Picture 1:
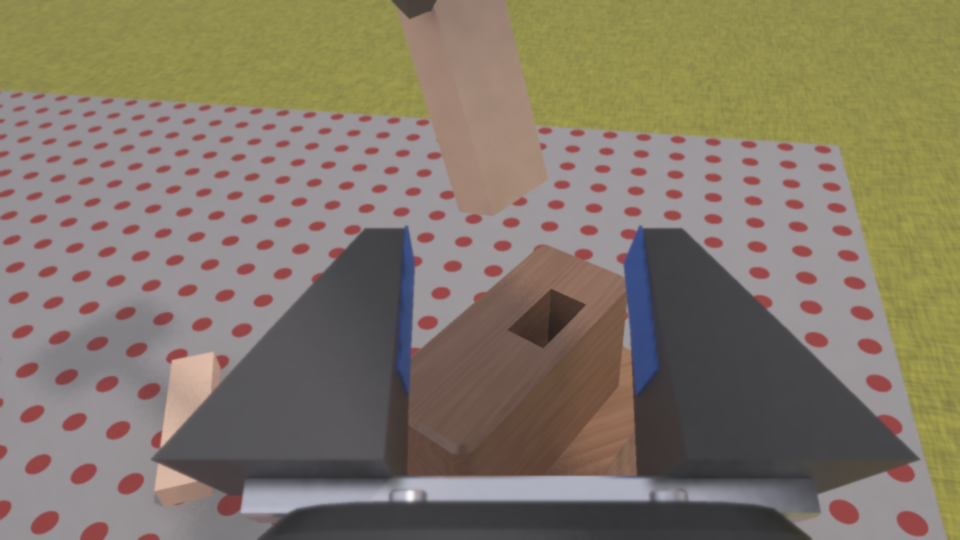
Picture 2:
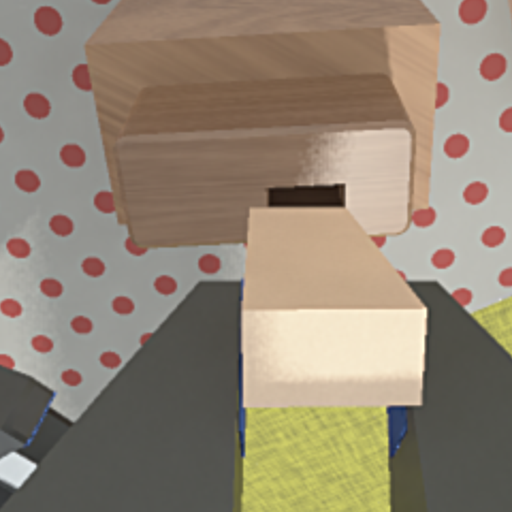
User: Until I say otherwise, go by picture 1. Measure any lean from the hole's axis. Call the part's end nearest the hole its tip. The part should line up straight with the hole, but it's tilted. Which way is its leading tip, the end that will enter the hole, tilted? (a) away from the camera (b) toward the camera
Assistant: b
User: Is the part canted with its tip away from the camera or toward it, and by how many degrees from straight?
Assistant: Tip toward the camera, 12°
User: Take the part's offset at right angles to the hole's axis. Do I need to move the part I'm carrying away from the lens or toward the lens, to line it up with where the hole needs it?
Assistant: I need to move it toward the lens.
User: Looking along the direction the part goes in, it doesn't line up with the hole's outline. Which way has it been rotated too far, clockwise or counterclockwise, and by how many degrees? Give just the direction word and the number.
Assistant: clockwise 3
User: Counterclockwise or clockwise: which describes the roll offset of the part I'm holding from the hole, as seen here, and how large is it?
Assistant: Clockwise, 3°.
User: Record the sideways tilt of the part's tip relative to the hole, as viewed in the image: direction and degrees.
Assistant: Right, 13°
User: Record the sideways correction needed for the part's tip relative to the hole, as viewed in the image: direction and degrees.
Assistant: Left, 13°
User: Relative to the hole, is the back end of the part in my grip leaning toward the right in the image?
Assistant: No
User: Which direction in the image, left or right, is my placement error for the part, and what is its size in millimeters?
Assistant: Left, 12.3 mm
